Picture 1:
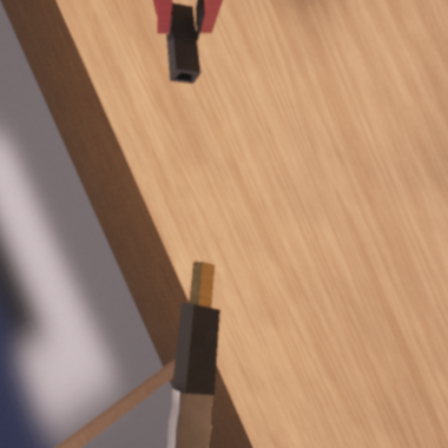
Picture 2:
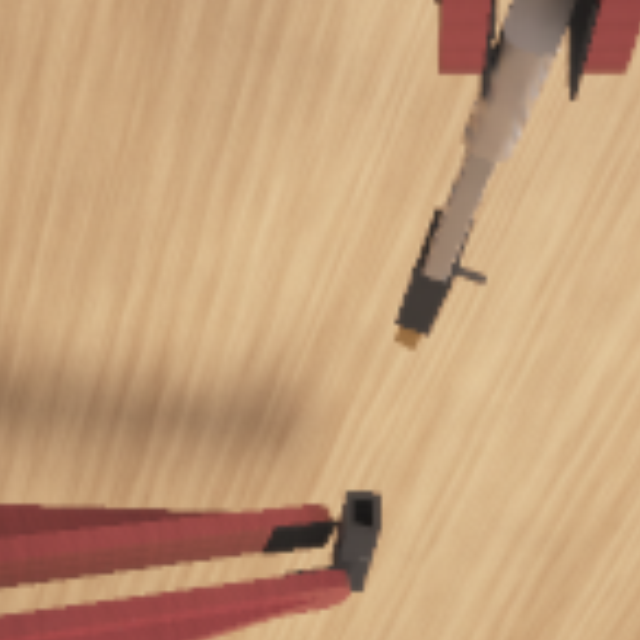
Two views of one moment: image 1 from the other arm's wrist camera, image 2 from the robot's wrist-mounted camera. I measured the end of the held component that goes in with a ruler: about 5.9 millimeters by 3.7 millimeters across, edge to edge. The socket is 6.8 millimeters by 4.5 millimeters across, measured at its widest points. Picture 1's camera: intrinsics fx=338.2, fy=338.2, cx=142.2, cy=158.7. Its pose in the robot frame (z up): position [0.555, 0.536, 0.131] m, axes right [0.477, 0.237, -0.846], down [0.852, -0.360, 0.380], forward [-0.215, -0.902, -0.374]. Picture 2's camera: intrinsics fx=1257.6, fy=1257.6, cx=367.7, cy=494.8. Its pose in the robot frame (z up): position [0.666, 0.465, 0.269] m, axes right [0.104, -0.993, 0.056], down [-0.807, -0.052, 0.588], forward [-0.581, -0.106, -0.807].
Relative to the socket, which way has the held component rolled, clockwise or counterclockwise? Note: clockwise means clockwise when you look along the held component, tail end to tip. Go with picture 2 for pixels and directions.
Clockwise
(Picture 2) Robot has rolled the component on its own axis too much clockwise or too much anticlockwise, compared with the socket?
clockwise
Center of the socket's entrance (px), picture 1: [185, 76]
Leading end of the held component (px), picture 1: [204, 263]
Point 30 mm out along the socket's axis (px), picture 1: [192, 151]
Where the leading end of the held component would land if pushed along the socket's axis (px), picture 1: [186, 76]
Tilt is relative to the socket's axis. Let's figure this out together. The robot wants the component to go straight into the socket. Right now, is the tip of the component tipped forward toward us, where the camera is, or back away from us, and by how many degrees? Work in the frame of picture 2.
Back away from us, 12 degrees.
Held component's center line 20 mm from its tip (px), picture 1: [198, 337]
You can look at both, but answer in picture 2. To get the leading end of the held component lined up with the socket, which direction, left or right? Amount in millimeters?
0 mm
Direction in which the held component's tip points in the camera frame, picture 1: [0.17, -0.90, 0.40]
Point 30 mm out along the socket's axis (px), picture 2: [381, 442]
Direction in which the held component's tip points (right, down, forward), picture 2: [-0.12, 0.25, 0.96]
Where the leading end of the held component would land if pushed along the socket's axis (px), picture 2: [362, 510]
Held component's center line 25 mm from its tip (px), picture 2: [435, 266]
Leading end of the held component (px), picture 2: [408, 332]
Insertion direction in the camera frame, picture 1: [-0.04, -0.93, 0.36]
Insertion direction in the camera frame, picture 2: [-0.12, 0.45, 0.88]
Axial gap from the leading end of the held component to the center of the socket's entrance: 66 mm
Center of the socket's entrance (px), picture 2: [362, 512]
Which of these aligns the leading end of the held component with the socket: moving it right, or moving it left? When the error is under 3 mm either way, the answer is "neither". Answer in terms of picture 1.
neither
